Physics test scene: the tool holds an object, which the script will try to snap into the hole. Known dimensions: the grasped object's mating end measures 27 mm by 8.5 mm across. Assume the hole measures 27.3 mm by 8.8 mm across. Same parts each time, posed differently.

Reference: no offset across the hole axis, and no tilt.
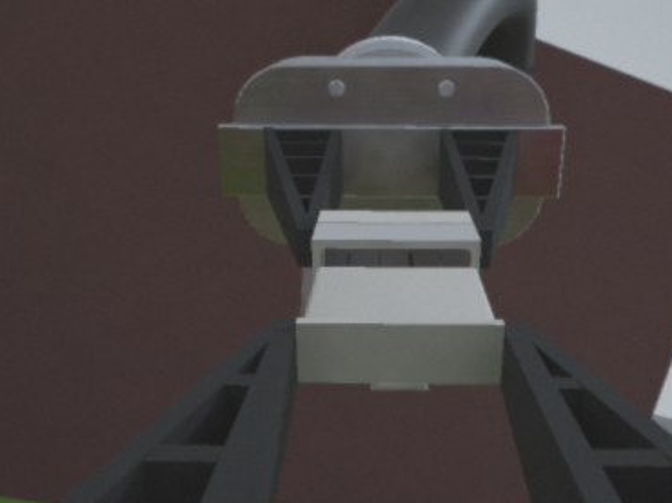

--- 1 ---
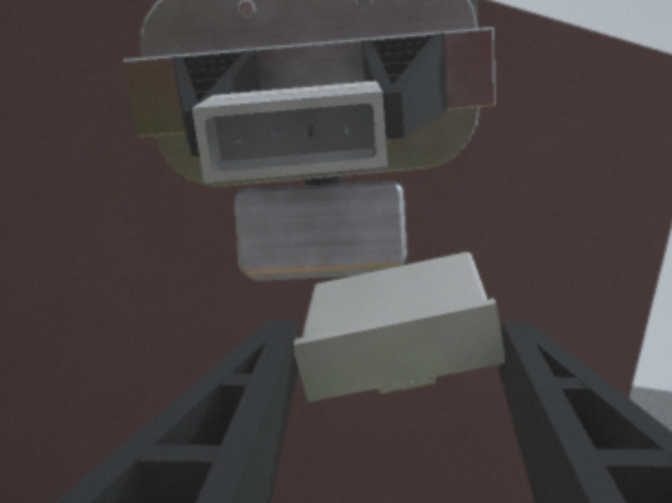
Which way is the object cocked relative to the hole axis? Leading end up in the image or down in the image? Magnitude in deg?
0°
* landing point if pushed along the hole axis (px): (394, 283)

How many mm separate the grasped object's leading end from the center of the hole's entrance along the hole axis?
Hard to tell from nearly end-on: about 0 to 9 mm. A look from the side would settle it.

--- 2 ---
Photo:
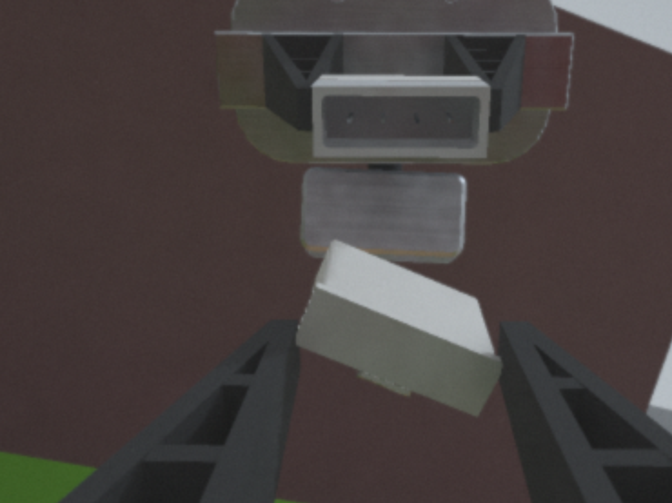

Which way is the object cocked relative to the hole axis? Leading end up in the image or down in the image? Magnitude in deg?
0°
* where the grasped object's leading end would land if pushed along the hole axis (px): (395, 266)

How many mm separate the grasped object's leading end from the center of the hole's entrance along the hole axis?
Hard to tell from nearly end-on: about 4 to 19 mm. A look from the side would settle it.

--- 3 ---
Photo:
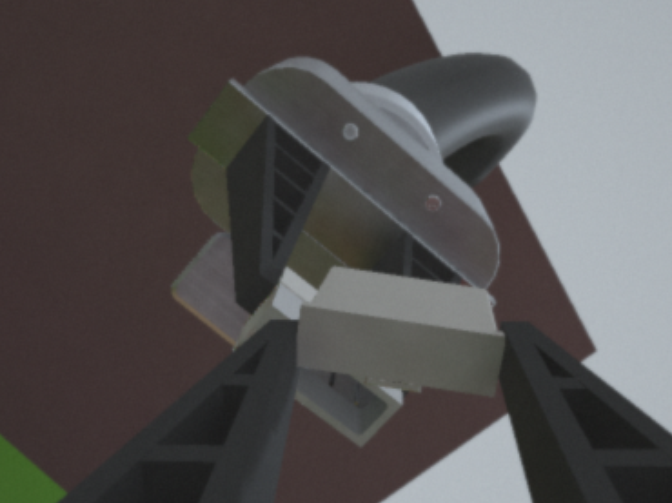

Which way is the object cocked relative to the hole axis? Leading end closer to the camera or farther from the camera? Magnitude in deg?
farther, 4°
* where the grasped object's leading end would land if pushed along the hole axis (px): (405, 294)
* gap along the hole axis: 3 mm

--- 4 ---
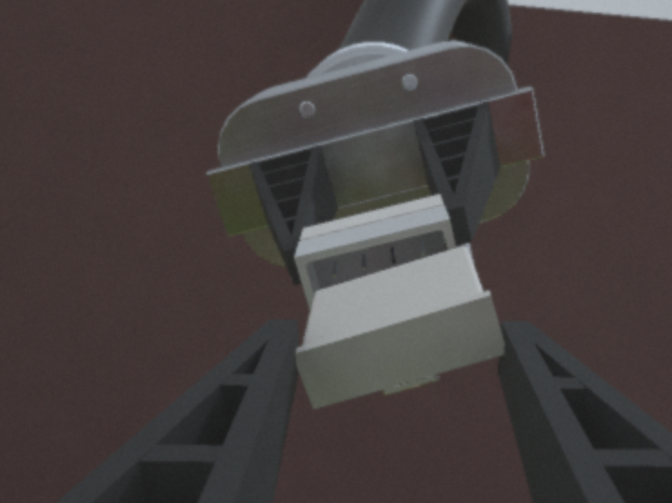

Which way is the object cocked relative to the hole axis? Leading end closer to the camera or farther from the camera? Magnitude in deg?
0°
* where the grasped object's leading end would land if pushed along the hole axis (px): (393, 260)
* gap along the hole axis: 18 mm

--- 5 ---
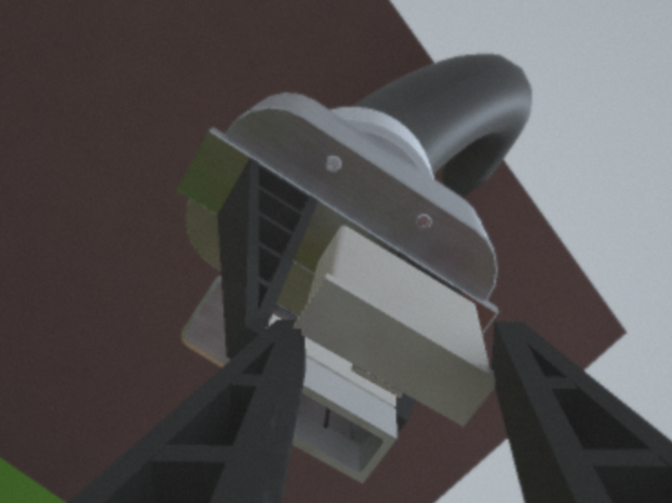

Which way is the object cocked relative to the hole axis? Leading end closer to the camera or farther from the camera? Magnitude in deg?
closer, 3°
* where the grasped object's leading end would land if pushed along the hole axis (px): (397, 278)
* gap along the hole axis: 3 mm

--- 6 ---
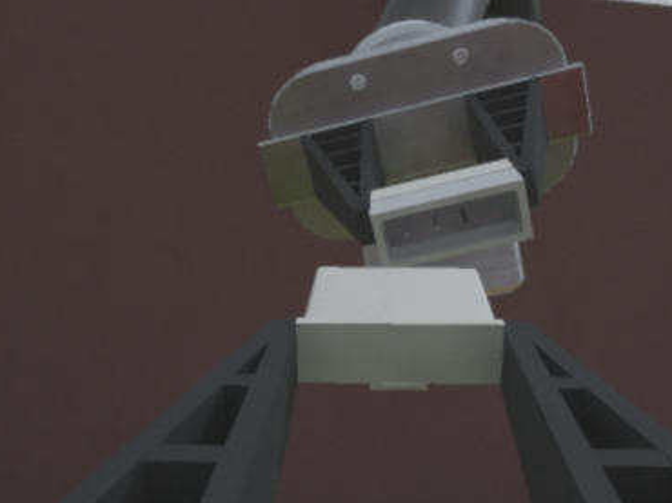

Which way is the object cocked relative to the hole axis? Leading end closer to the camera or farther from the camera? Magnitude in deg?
0°
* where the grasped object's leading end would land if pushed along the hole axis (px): (394, 250)
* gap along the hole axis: 25 mm

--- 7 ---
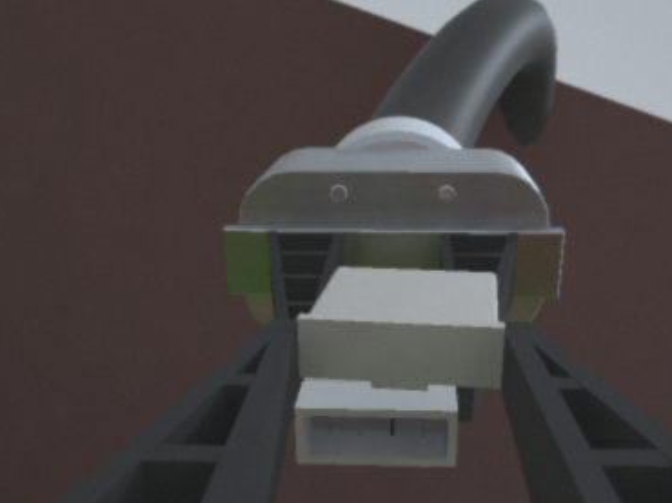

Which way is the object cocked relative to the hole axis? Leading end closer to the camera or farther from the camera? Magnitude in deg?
0°
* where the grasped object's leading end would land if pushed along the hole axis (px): (414, 287)
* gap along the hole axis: 3 mm
